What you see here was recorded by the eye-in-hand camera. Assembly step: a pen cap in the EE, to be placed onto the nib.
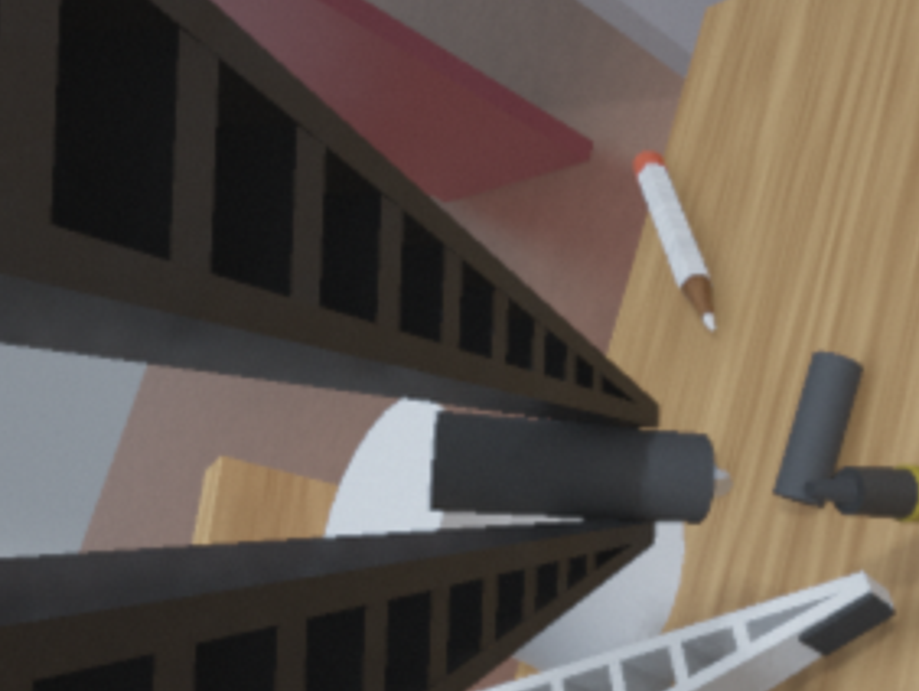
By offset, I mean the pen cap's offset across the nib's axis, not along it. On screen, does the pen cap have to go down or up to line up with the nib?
Down
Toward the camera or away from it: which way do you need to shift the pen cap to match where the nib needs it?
Toward
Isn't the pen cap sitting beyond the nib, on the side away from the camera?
Yes
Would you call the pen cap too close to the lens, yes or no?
No
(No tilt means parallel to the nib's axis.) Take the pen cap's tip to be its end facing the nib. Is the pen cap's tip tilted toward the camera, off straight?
Yes.
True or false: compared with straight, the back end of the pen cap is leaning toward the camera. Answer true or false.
false
